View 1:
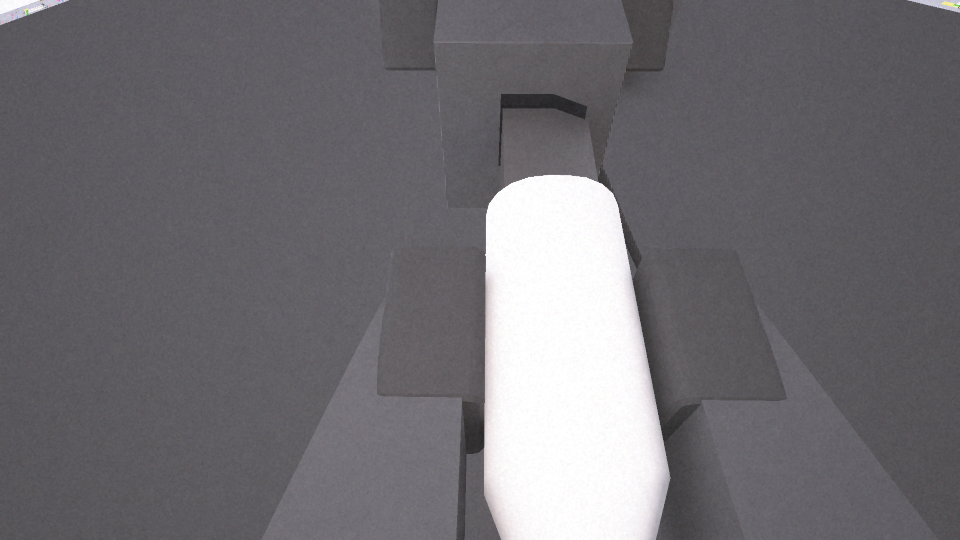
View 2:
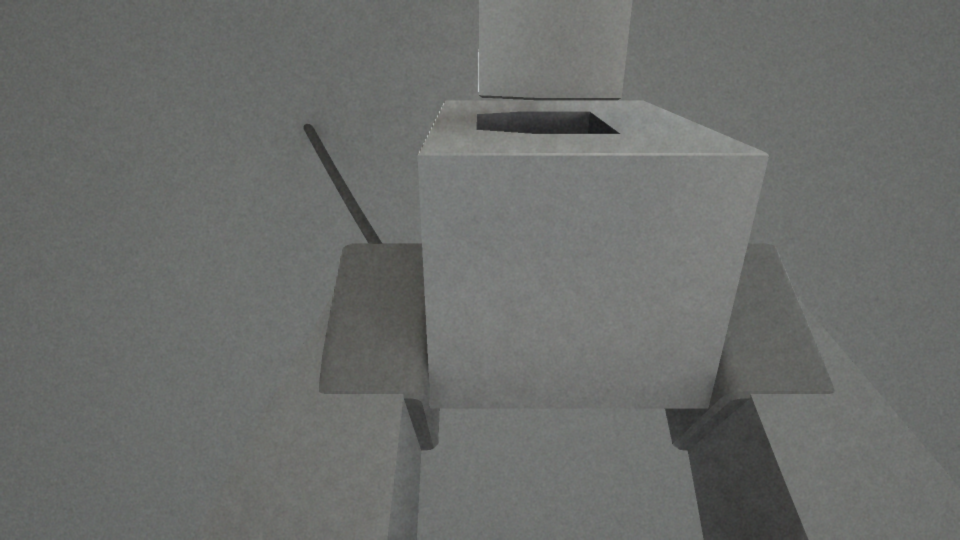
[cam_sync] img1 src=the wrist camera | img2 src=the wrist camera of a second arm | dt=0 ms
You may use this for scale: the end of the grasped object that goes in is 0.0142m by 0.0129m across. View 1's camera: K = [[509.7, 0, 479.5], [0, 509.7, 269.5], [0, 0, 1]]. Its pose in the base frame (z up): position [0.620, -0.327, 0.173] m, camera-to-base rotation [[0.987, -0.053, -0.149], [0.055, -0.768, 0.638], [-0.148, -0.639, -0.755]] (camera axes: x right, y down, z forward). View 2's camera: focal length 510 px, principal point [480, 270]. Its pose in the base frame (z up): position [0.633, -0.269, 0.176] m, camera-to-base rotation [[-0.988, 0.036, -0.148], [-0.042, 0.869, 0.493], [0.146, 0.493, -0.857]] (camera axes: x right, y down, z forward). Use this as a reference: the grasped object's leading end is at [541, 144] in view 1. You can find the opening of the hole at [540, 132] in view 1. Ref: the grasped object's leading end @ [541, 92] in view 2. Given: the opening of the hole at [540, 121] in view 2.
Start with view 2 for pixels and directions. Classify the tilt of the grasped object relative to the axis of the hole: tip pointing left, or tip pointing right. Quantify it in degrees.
0 deg
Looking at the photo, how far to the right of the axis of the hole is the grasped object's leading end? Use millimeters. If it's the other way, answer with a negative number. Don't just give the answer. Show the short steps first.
Tip at [541, 92], hole at [540, 121]
Gap along the axis ≈ 2.9 mm
Pushed straight in, it lands at [540, 121]
Its miss has a component of 0.0 px right
Scale that way ≈ 9.49 px/mm
Offset = 0.0 / 9.49 = 0.0 mm
=> 0.0
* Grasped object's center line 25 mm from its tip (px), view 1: [552, 273]
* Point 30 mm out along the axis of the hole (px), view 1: [553, 286]
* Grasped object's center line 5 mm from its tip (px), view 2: [544, 39]
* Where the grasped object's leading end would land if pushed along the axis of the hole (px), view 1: [540, 132]
